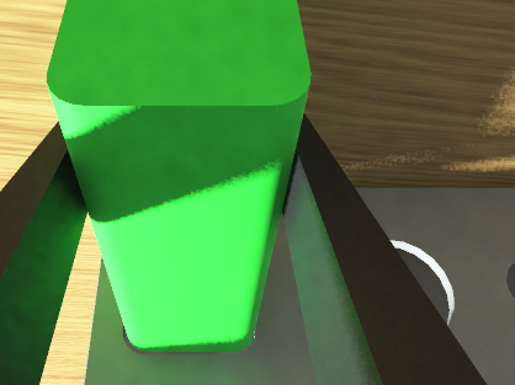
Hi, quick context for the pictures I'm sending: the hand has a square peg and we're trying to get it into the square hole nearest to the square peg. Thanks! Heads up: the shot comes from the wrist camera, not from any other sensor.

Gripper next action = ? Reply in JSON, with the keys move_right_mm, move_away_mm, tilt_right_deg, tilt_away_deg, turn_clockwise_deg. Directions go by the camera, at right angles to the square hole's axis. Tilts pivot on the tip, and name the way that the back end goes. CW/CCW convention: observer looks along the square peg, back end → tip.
{"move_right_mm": -0.5, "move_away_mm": 0.0, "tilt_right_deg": 0, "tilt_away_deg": 0, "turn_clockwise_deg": 0}

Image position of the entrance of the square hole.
(189, 287)

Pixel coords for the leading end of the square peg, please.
(191, 287)

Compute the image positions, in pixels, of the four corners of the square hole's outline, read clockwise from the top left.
(132, 230), (248, 230), (257, 355), (120, 354)

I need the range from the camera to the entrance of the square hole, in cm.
19.1 cm

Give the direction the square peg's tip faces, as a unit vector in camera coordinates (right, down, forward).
[0.00, 0.67, 0.75]

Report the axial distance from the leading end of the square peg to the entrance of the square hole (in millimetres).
0.2 mm

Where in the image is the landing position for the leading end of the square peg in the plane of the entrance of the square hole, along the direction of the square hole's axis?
(191, 287)
